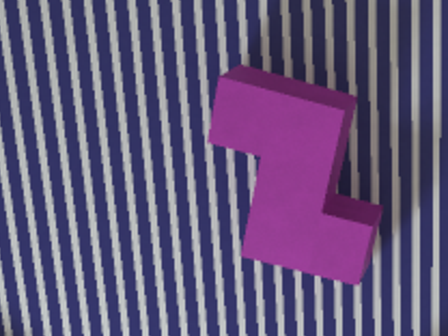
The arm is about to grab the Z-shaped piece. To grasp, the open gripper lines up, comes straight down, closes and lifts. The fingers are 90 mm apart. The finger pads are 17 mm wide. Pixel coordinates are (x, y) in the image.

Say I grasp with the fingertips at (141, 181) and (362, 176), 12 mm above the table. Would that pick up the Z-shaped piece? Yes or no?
Yes
